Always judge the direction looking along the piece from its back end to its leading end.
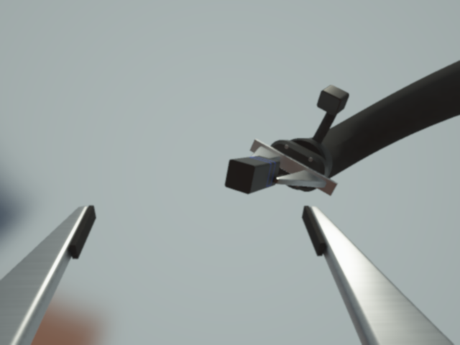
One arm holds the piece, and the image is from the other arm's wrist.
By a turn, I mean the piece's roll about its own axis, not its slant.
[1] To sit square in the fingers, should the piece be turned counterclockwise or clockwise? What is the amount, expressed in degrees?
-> Counterclockwise, 14 deg
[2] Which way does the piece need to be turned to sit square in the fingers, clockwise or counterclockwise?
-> Counterclockwise
